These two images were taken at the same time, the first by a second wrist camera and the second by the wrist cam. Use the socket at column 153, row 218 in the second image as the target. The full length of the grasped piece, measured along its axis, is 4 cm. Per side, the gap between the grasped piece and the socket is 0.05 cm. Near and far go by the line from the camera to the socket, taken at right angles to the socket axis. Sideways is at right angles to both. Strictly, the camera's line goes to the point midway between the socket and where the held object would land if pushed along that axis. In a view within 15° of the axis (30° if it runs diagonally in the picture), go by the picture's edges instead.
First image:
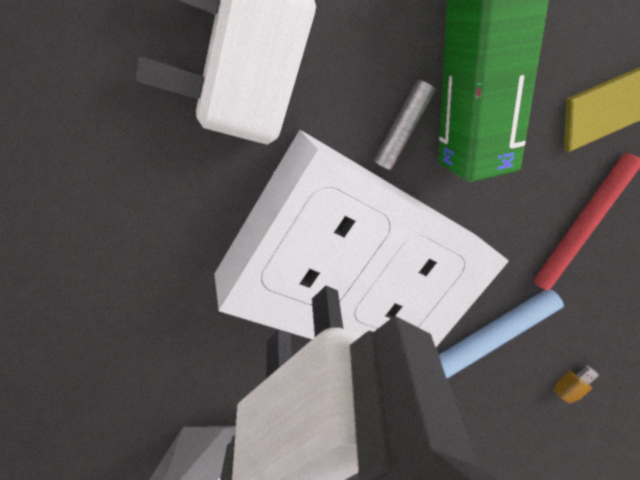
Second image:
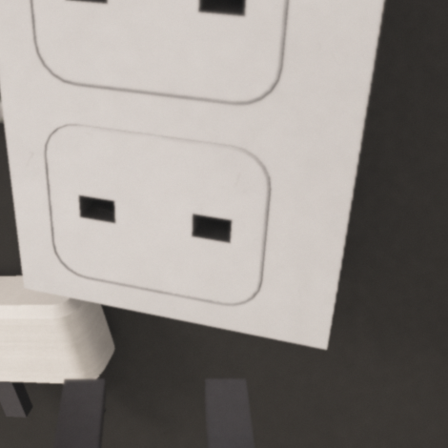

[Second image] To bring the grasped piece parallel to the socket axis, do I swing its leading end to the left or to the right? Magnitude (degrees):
Right, 17 degrees

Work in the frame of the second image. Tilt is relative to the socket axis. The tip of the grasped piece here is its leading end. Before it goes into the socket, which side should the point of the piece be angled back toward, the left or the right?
It should be angled back toward the right.

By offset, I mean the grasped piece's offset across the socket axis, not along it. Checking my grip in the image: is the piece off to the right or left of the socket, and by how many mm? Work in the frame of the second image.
Right, 13.5 mm

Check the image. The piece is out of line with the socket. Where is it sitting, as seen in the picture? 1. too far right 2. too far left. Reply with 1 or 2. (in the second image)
1

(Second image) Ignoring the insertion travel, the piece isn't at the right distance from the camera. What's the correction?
Bring it closer to the camera.
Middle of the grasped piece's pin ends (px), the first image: (300, 315)
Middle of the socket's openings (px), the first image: (326, 253)
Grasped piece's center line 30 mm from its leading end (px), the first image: (306, 428)
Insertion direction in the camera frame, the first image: [-0.28, -0.48, 0.83]
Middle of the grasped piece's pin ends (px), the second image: (155, 385)
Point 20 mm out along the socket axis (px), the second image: (114, 280)
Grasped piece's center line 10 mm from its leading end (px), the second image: (154, 436)
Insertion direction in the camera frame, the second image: [0.30, -0.50, 0.81]
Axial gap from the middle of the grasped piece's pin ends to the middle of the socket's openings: 27.6 mm
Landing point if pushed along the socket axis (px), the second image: (200, 285)
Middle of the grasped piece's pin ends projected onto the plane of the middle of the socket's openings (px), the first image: (280, 261)
